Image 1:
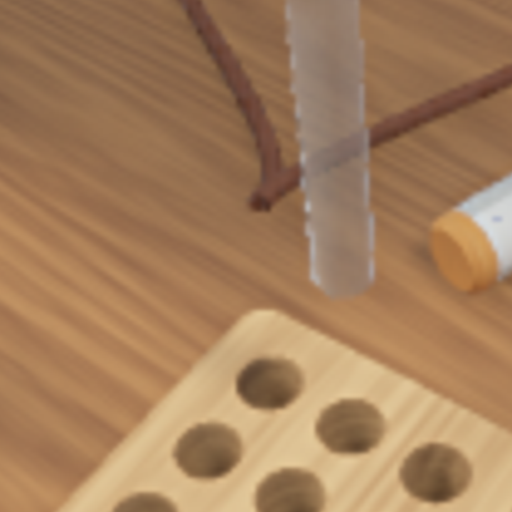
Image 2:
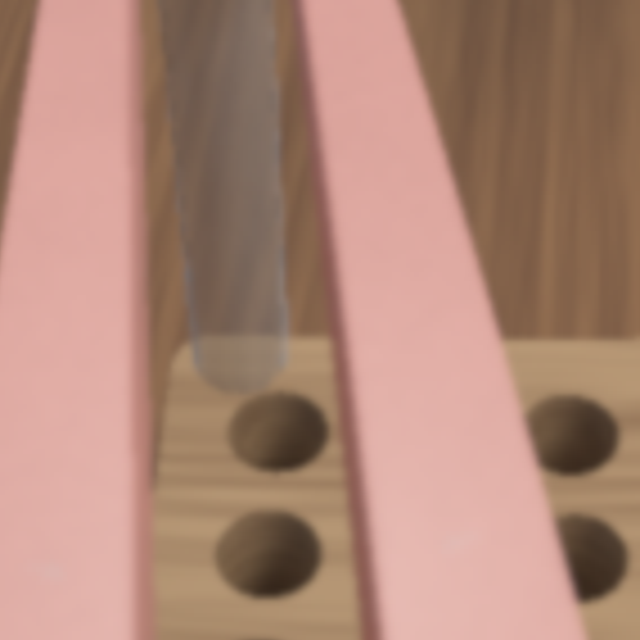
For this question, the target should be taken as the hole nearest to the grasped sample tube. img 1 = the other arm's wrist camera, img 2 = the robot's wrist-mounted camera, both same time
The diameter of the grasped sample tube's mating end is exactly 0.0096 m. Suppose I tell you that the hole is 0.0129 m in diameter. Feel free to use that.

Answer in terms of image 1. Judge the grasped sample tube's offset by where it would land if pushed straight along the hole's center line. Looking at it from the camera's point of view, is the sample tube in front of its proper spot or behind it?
behind

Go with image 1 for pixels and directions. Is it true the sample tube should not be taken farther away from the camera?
Yes

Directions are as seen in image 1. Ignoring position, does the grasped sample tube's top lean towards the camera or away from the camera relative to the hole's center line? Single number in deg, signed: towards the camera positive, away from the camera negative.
0
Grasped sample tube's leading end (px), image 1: [343, 278]
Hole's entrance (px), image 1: [350, 426]
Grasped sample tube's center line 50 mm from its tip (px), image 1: [323, 29]
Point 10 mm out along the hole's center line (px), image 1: [347, 392]
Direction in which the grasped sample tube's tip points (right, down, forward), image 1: [0.03, 0.60, 0.80]
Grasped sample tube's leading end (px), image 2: [240, 360]
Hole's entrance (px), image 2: [268, 554]
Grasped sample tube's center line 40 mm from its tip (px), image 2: [220, 72]
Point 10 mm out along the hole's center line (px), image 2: [266, 508]
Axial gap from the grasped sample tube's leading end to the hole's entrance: 37.8 mm
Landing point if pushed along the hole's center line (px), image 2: [253, 555]
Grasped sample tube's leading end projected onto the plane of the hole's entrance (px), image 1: [355, 419]
